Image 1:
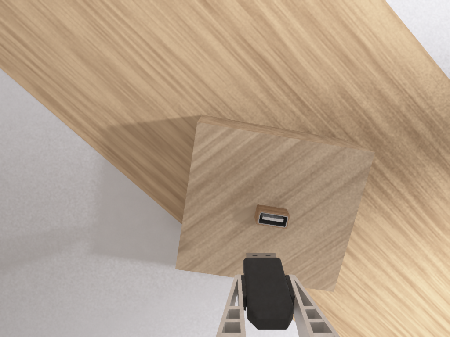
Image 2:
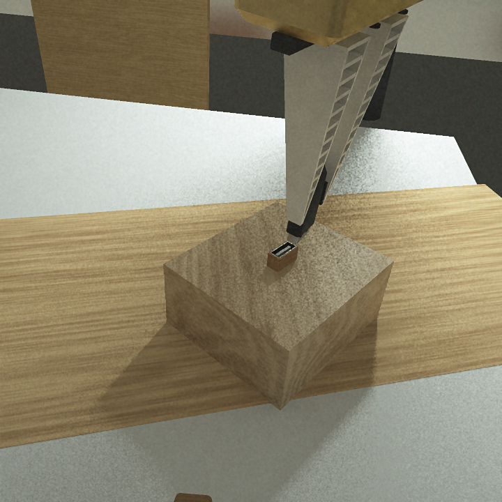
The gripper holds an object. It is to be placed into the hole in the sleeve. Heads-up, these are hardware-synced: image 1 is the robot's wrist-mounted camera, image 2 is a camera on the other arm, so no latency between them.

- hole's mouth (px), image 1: (273, 219)
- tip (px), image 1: (260, 257)
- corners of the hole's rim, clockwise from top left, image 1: (260, 212), (287, 217), (285, 226), (258, 222)
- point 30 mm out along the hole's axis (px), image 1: (282, 243)
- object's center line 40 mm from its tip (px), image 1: (270, 311)
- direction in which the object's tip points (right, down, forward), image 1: [0.00, -0.33, 0.94]
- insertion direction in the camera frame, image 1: [-0.01, -0.25, 0.97]
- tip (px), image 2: (298, 235)
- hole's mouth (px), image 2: (283, 249)
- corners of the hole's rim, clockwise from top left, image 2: (270, 252), (287, 241), (295, 246), (279, 257)
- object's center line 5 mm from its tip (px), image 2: (299, 229)
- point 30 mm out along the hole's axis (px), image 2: (288, 209)
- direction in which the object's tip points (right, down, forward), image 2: [-0.13, 0.76, 0.64]
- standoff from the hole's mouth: 21.9 mm
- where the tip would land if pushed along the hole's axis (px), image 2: (293, 265)
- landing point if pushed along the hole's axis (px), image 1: (256, 239)

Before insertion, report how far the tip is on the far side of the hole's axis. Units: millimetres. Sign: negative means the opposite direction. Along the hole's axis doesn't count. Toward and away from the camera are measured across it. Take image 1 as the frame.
9.5

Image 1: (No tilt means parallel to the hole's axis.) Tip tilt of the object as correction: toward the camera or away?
As correction, the tip should be tilted 4.5° away from the camera.

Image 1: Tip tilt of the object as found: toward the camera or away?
As found, the tip is tilted 4.5° toward the camera.

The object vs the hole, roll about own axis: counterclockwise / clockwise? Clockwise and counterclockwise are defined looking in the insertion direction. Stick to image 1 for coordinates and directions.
counterclockwise

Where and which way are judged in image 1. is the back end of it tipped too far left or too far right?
left

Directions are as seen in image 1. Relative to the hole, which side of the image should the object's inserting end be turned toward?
Left

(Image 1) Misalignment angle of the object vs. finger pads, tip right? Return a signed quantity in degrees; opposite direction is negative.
0.0

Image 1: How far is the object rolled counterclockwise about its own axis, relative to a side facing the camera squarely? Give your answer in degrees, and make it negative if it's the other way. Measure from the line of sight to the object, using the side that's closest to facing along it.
-10.4

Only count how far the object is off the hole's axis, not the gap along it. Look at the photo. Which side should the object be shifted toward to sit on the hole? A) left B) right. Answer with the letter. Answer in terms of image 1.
B

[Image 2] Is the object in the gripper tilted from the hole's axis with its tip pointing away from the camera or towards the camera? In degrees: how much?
away, 2.7°
